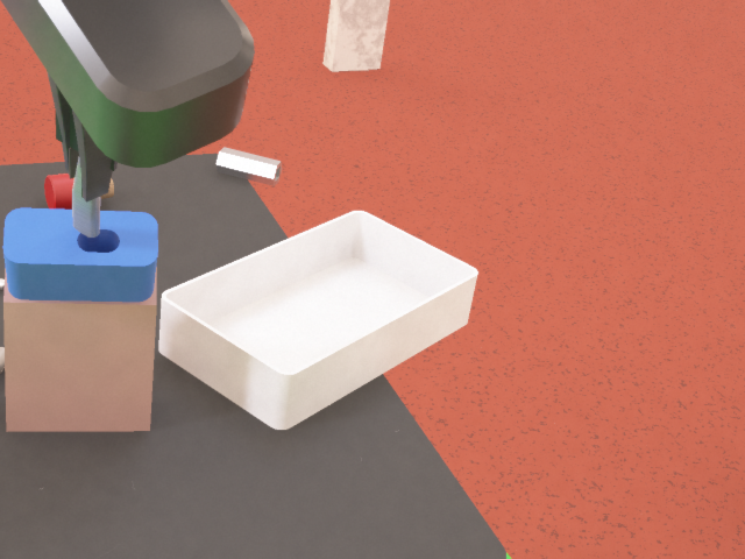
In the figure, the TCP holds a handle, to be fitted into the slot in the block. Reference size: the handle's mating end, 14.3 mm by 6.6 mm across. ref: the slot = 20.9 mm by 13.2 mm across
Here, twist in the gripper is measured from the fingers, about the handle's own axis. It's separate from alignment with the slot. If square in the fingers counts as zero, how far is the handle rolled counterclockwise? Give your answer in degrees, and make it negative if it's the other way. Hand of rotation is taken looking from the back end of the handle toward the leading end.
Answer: 28.5
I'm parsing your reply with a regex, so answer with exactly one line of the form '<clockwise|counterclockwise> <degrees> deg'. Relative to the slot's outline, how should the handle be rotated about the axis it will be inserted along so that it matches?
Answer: counterclockwise 31.4 deg
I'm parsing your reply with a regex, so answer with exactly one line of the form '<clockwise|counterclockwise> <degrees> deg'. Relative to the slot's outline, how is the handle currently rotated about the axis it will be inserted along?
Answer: clockwise 31.4 deg
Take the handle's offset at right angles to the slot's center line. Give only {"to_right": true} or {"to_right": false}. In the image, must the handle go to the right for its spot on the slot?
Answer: {"to_right": true}
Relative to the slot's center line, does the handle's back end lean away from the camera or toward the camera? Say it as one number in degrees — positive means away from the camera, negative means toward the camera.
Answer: 0.0
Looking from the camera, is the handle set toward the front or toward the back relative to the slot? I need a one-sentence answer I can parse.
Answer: It is set toward the back.
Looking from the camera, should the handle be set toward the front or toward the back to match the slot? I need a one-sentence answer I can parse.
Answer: It should be set toward the front.
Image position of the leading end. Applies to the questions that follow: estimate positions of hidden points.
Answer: (86, 231)
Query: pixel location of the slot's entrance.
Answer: (98, 240)
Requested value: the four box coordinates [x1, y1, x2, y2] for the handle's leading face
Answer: [78, 226, 94, 237]
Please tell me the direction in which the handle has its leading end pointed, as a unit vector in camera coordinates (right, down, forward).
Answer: [-0.21, 0.46, 0.86]
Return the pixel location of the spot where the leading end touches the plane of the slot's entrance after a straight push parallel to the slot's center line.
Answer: (86, 234)
